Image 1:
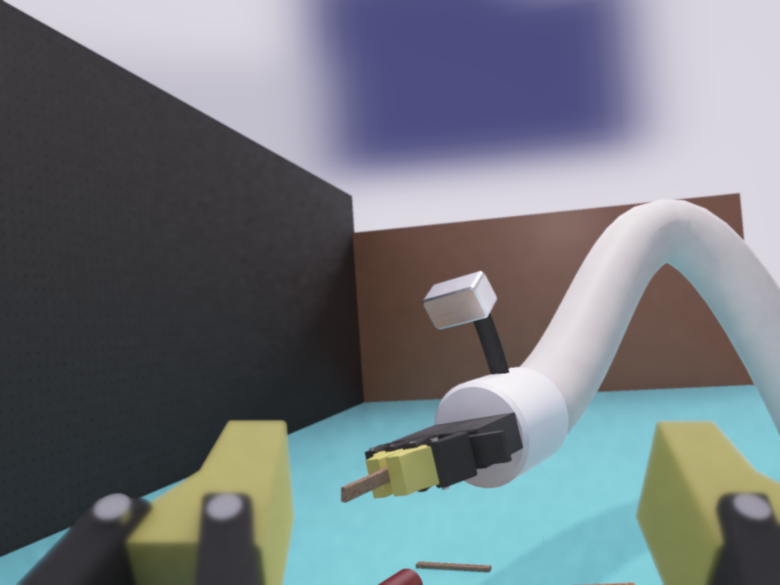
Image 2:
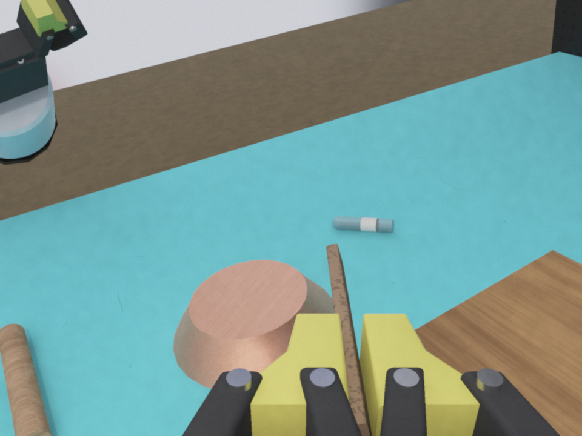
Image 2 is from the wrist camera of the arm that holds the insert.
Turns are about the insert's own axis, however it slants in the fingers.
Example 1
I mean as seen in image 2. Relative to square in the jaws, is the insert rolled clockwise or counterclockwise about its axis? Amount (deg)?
counterclockwise, 15.3°
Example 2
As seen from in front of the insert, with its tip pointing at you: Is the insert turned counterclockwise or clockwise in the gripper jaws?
clockwise
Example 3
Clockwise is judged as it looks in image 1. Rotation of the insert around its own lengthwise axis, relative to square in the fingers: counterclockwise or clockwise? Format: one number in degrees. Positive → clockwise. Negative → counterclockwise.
+15.3
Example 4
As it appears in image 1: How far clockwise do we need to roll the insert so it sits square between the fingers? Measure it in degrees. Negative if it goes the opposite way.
-15.3
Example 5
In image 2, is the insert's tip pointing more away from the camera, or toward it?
away
